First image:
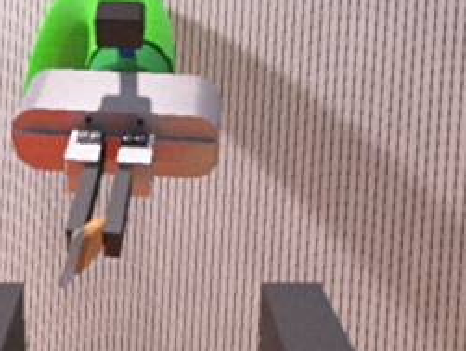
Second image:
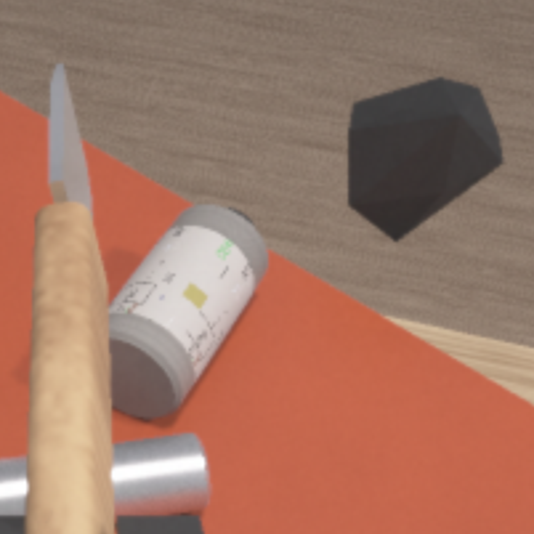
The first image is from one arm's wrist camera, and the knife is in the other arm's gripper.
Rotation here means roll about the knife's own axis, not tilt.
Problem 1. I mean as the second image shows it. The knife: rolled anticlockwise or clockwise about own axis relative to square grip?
Anticlockwise
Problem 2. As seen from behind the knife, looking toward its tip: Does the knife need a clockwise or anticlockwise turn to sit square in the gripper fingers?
Clockwise
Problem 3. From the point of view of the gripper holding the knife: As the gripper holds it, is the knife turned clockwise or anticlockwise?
Anticlockwise
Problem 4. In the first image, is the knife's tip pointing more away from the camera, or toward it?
Toward
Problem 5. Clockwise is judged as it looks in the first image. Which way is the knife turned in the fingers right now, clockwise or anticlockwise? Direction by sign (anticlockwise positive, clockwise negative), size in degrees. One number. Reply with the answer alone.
-11
